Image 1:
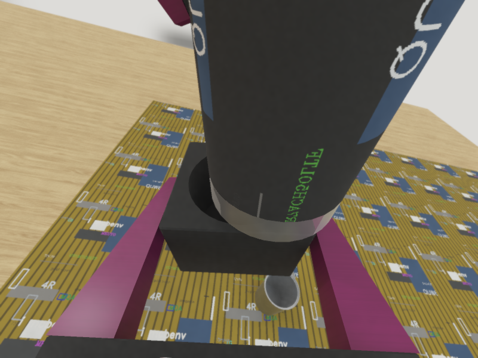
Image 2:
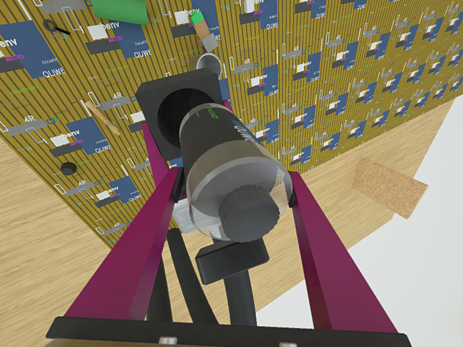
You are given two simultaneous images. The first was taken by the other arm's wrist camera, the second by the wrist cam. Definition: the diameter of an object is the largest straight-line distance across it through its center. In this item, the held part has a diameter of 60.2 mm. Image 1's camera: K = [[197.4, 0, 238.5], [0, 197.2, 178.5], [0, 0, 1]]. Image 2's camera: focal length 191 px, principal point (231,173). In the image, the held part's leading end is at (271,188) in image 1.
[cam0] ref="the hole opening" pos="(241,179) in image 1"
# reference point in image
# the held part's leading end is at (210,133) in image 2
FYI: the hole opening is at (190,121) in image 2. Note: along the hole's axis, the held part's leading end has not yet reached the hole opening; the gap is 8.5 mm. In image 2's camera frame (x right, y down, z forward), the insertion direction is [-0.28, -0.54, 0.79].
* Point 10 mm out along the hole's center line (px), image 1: (242,166)
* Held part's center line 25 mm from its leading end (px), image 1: (279,148)
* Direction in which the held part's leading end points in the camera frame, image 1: [-0.02, 0.71, 0.71]
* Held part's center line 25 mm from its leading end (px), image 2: (215,144)
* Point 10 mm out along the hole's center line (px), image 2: (191,125)
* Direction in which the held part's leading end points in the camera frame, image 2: [-0.27, -0.54, 0.80]
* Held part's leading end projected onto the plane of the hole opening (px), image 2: (208,130)
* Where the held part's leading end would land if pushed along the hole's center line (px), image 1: (269,199)
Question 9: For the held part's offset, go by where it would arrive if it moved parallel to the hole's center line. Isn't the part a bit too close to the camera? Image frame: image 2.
No
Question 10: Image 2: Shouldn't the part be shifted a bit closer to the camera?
Yes
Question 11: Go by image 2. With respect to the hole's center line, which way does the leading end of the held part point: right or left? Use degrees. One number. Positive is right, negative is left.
0.6
